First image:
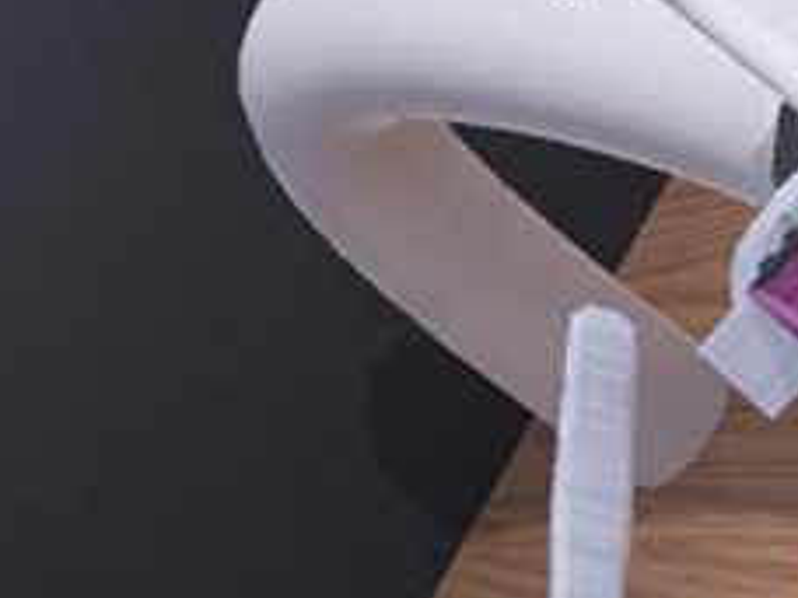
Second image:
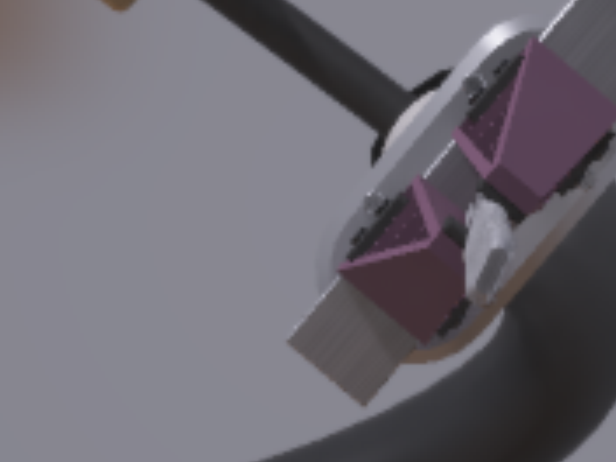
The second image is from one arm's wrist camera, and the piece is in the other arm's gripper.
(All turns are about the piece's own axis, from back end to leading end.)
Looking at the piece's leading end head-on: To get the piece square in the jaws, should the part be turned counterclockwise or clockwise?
Clockwise
